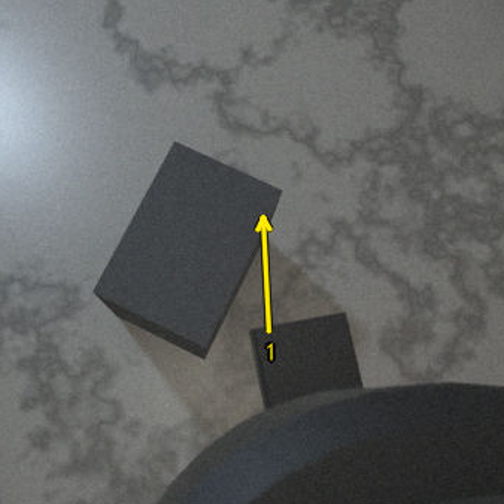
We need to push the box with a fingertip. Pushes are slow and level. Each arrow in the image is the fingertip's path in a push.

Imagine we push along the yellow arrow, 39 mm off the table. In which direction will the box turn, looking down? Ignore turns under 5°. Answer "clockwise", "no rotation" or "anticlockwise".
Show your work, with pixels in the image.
The push goes from (268, 331) to (263, 217).
In the image, it goes mostly up.
The center of mass is at (190, 260).
The push's line passes right of the center of mass.
Pushing up, right of the center of mass, turns it counterclockwise.
Answer: anticlockwise
